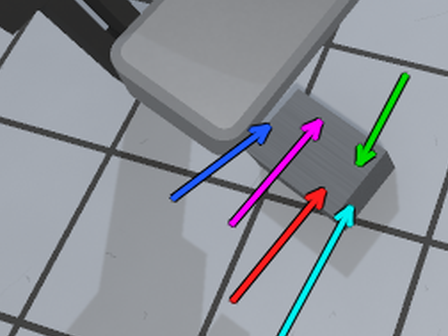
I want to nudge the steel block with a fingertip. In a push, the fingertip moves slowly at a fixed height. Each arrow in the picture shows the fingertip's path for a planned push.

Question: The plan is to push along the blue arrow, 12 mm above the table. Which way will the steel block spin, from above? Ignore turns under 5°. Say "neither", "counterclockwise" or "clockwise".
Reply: clockwise
